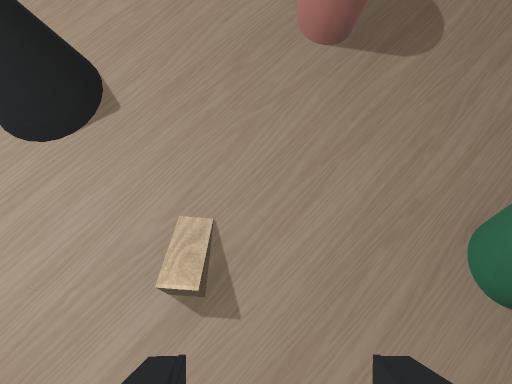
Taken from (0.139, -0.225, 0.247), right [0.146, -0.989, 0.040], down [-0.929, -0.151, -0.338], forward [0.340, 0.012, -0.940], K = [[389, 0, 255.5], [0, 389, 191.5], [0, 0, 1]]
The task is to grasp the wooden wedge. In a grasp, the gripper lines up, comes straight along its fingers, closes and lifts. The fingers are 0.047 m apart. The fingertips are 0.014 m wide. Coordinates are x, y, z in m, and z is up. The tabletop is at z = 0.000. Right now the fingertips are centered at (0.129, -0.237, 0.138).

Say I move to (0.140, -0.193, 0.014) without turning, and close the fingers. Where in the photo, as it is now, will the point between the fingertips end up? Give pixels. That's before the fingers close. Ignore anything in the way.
(183, 321)

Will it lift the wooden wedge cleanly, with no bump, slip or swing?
No.

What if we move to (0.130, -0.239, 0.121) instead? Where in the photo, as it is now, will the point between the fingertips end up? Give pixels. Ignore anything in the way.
(280, 371)

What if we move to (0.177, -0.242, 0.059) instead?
(285, 255)

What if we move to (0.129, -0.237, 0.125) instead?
(275, 376)

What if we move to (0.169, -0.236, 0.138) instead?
(291, 229)

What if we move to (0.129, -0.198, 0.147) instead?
(118, 360)

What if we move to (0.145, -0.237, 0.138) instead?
(286, 316)
